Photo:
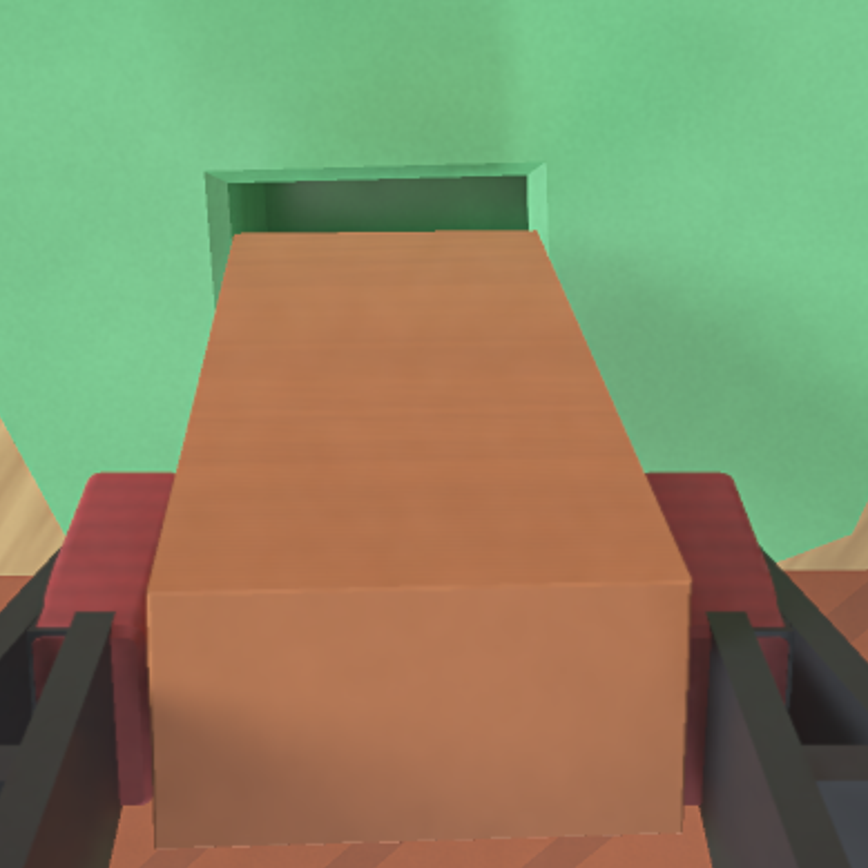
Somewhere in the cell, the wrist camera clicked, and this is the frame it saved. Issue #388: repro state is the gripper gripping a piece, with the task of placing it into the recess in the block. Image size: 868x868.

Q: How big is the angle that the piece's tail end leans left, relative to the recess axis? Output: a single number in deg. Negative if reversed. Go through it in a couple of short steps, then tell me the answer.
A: Leading end at [386, 306]
50 mm back along its center line: [407, 561]
If it were straight, that would be at [327, 586]
The difference has a component of 73.0 px right
At about 14.77 px/mm, that's 73.0 / 14.77 = 4.9 mm
Its tail end leans asin(4.9 / 50) = 6° that way, so its leading end points left
Answer: -6
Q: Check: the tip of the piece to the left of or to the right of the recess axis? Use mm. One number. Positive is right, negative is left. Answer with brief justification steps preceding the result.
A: Leading end at [386, 306], recess at [378, 264]
Gap along the axis ≈ 9.4 mm
Pushed straight in, it lands at [393, 273]
Its miss has a component of 16.1 px right
Scale that way ≈ 9.34 px/mm
Offset = 16.1 / 9.34 = 1.7 mm
Answer: 1.7
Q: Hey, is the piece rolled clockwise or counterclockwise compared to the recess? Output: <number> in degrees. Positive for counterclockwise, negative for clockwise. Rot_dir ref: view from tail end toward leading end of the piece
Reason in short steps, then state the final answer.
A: Across its leading end, its midline runs from [235, 308] to [535, 304]
Matched to the recess, that would run from [236, 316] to [535, 297]
So it's rolled about 3° clockwise
Answer: -3
